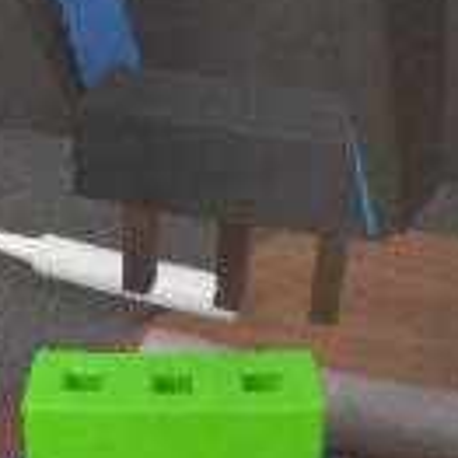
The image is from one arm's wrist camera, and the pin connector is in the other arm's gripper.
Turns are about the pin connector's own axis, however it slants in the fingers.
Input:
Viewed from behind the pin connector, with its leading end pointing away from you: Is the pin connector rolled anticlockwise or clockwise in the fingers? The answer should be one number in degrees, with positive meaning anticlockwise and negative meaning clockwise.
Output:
26
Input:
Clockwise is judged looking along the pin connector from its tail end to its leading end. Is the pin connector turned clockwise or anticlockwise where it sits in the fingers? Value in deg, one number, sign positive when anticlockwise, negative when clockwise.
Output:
26
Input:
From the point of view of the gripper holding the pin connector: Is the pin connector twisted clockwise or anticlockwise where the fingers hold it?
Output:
anticlockwise
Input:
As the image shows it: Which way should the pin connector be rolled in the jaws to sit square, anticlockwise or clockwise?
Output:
clockwise
